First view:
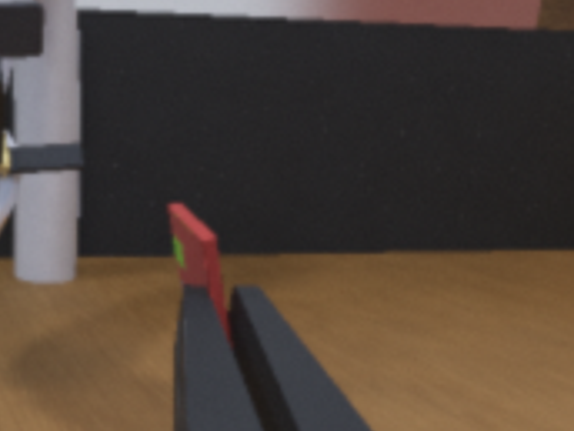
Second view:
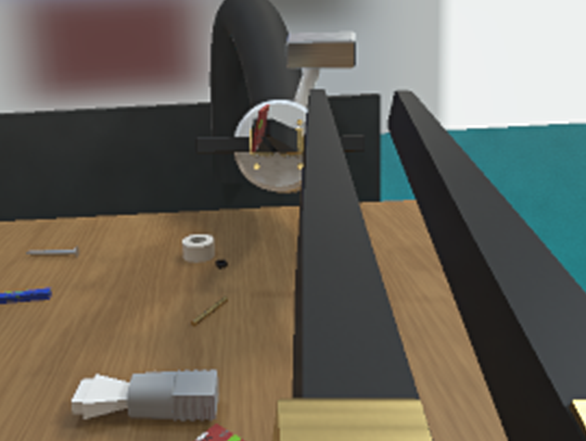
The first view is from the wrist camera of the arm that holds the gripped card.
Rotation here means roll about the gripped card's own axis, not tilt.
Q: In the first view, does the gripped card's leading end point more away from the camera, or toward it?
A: away
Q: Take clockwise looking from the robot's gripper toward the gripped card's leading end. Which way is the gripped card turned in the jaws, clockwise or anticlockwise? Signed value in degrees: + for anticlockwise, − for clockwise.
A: 14
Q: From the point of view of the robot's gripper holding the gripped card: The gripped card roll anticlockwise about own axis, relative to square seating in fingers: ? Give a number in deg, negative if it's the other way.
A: 14
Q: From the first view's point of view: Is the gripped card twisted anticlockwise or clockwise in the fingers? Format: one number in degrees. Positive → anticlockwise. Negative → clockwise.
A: 14
